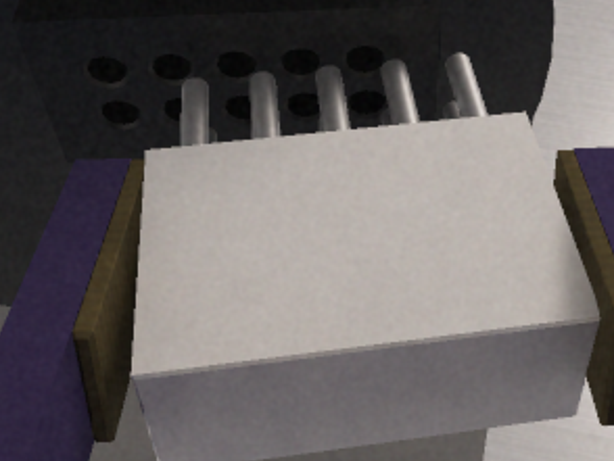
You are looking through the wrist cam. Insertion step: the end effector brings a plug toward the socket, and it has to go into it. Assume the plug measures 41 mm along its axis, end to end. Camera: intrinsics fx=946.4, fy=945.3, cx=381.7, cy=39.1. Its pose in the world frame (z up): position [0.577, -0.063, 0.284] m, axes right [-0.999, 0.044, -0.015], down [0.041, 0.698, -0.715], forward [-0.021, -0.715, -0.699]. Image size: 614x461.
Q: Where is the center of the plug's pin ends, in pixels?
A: (329, 99)
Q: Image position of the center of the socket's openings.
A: (240, 89)
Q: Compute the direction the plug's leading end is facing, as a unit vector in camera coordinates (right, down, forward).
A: [-0.14, -0.63, 0.76]
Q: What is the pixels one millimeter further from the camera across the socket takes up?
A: 5.3
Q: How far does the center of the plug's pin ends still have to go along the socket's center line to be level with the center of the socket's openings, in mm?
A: 3.1 mm
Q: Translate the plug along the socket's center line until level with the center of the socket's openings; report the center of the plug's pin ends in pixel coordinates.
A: (329, 80)
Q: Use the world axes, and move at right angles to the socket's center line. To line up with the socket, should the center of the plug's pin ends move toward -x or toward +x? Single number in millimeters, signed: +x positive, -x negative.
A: 11.4
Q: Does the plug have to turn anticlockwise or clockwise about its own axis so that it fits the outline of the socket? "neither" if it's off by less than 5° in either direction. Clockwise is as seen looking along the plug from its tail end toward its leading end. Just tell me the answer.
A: neither
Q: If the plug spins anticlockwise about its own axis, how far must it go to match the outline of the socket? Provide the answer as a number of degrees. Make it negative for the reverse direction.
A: 1
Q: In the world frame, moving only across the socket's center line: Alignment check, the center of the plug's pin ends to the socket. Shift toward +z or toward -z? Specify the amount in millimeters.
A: -z, 0.9 mm
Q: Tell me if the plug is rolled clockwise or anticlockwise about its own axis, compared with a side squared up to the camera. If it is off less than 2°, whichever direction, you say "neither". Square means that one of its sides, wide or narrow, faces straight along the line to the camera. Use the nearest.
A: Clockwise
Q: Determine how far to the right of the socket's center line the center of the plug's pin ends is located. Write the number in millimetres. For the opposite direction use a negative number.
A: 11.2
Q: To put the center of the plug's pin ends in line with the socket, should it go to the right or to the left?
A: Left
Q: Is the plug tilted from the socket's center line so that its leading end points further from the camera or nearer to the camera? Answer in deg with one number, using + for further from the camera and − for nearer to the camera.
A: 5
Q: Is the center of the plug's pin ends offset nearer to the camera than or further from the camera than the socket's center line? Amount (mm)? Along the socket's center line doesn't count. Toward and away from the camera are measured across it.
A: Nearer, 2.2 mm
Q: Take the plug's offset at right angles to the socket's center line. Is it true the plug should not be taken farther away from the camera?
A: No
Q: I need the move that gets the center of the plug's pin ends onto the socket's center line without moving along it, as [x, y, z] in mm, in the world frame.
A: [11.4, 0.0, -0.9]
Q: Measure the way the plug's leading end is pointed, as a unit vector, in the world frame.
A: [0.10, -0.99, -0.08]
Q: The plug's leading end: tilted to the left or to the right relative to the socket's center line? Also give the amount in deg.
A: Left, 5°
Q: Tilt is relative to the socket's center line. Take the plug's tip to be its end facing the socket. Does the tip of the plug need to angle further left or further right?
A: Further right
